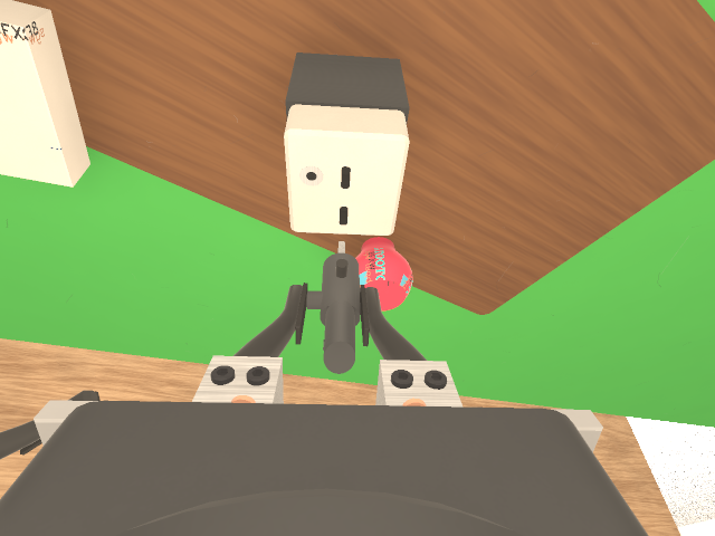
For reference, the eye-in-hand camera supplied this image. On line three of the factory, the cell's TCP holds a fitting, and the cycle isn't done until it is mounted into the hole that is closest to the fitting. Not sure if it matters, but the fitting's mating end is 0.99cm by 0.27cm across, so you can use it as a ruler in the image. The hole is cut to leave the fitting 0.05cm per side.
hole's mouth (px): (343,216)
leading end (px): (341,249)
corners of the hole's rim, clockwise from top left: (339,206), (348,206), (347,225), (339,224)
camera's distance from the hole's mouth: 18.7 cm
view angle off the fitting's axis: 45°
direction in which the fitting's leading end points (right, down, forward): [-0.01, -0.73, 0.68]
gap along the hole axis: 22.6 mm
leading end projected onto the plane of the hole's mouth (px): (342,213)
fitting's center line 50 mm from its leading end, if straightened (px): (339,356)
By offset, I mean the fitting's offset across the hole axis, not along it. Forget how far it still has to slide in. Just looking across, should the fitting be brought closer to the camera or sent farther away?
farther away
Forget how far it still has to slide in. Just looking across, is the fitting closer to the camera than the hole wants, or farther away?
closer
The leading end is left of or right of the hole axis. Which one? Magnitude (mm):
left, 0.6 mm
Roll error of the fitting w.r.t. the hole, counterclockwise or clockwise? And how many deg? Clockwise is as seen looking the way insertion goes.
0°
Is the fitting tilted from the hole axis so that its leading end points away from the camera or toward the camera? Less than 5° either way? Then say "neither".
neither
